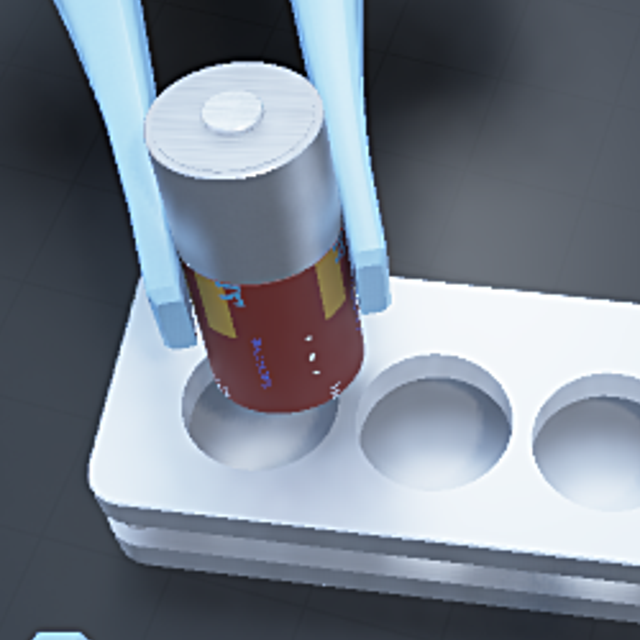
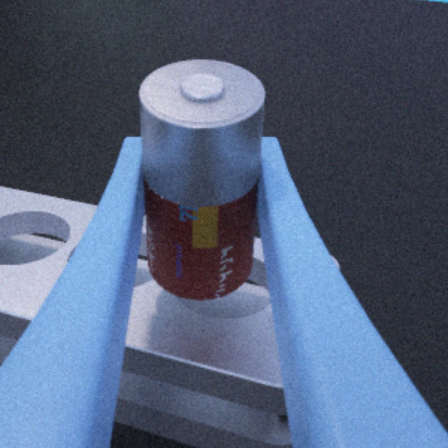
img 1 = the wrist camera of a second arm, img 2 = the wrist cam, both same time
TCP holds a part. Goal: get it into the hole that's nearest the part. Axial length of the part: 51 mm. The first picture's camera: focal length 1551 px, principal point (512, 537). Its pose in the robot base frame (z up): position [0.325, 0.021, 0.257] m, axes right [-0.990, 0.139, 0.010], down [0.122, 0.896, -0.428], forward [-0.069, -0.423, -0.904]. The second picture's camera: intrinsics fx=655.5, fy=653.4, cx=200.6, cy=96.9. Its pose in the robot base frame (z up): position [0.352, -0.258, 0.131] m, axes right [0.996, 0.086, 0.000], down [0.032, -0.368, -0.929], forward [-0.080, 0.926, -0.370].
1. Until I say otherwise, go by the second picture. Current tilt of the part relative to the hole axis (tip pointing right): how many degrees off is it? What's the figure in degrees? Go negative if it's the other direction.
-1

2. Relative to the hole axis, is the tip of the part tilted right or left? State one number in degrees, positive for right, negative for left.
-1

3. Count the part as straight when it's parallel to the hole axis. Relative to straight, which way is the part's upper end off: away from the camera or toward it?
Its upper end is off toward the camera.

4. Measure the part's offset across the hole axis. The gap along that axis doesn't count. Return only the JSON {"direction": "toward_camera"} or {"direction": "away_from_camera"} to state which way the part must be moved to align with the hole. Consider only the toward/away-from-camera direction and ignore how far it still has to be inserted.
{"direction": "away_from_camera"}

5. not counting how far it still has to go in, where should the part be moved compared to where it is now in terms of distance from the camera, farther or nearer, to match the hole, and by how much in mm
farther, 2 mm

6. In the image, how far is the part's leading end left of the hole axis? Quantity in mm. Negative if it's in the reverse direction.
+6

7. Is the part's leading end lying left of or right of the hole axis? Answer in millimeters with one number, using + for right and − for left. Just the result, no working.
-6

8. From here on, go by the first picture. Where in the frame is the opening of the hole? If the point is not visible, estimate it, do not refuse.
(260, 401)

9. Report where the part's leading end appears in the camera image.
(288, 357)

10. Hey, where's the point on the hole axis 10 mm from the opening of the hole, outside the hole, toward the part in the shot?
(252, 370)

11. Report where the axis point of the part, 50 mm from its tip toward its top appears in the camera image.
(233, 116)

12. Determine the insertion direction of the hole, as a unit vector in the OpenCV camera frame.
[-0.01, 0.43, 0.90]

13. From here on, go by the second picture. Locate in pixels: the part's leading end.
(200, 259)

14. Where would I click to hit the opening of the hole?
(225, 282)

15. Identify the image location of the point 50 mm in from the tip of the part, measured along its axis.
(202, 89)

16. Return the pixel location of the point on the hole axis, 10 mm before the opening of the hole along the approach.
(225, 249)

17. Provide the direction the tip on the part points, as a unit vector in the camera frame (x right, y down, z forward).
[-0.01, 0.84, 0.55]

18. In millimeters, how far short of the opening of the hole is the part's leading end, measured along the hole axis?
9 mm

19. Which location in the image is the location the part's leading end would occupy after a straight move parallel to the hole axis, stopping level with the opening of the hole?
(200, 287)

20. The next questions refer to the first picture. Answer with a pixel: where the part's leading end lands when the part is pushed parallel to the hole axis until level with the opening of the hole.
(294, 383)

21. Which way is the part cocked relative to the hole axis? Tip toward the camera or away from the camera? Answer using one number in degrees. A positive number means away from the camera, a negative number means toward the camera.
-12

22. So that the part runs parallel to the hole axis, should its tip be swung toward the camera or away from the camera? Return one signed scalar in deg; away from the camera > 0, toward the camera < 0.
+12
